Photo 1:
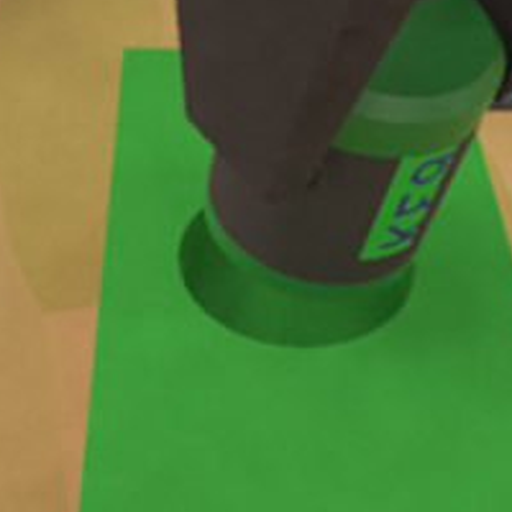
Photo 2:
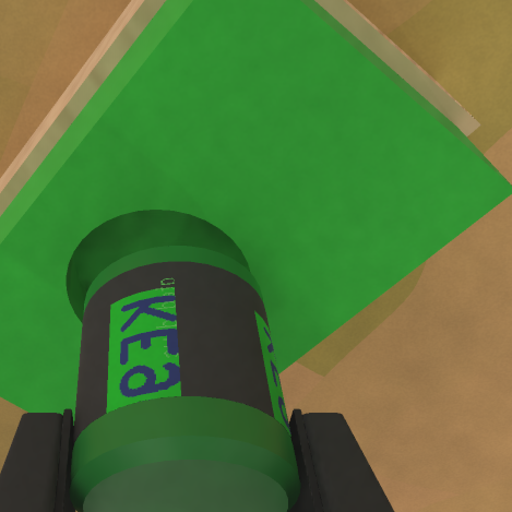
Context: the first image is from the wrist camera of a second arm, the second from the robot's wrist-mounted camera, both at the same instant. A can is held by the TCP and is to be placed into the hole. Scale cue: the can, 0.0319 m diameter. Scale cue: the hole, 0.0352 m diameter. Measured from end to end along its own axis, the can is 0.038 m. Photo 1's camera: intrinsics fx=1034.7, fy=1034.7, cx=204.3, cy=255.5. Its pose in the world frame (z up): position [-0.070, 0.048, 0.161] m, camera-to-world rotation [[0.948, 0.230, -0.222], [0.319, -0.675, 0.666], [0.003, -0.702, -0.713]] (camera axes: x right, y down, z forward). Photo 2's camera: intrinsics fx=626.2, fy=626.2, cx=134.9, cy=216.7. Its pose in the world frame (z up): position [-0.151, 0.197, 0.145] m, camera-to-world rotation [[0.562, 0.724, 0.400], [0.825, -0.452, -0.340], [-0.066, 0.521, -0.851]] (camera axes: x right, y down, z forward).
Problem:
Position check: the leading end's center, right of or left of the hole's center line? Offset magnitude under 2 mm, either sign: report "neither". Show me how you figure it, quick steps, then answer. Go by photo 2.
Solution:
Leading end at [172, 301], hole at [158, 289]
Gap along the axis ≈ 4.7 mm
Pushed straight in, it lands at [173, 285]
Its miss has a component of 14.8 px right
Scale that way ≈ 5.31 px/mm
Offset = 14.8 / 5.31 = 2.8 mm
Answer: Right
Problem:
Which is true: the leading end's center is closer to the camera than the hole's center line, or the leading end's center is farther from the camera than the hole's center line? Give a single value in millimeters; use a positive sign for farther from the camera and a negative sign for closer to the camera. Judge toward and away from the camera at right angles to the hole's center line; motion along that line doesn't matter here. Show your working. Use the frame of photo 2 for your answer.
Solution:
Photo 2: leading end at [172, 301], hole at [158, 289]
Photo 1: leading end at [308, 222], hole at [296, 256]
Let g be the gap along the axis, d the offset away from photo 2's camera, and s the offset to the right in photo 2
s ≈ 2.8 mm
In photo 2 it looks 2.0 mm out along the axis: 0.62 g + 0.79 d - 0.01 s = 2.0
In photo 1 it looks 5.2 mm out along the axis: 0.7 g - 0.51 d + 0.49 s = 5.2
Solving: g = 4.7 mm, d = -1.1 mm
Answer: -1.1
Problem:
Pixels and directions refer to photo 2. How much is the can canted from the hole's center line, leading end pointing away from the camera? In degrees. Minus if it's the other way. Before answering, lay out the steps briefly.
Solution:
If it were straight, the can would be seen about 39° from end-on
It's seen about 49° from end-on
Its rear end leans 49 - 39 = 10° farther from the camera, so its leading end points closer to the camera
Answer: -10
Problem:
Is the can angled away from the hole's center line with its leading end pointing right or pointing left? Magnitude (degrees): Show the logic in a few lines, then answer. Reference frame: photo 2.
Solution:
Leading end at [172, 301]
30 mm back along its center line: [182, 457]
If it were straight, that would be at [169, 436]
The difference has a component of 13.9 px right
At about 7.0 px/mm, that's 13.9 / 7.0 = 2.0 mm
Its rear end leans asin(2.0 / 30) = 4° that way, so its leading end points left
Answer: 4° left
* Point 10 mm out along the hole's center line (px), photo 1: [301, 206]
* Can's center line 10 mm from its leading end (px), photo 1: [325, 175]
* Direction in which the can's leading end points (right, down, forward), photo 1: [-0.16, 0.62, 0.77]
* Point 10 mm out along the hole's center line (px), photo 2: [156, 324]
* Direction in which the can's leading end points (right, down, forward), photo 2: [0.00, -0.66, 0.75]
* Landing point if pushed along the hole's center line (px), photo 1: [306, 244]
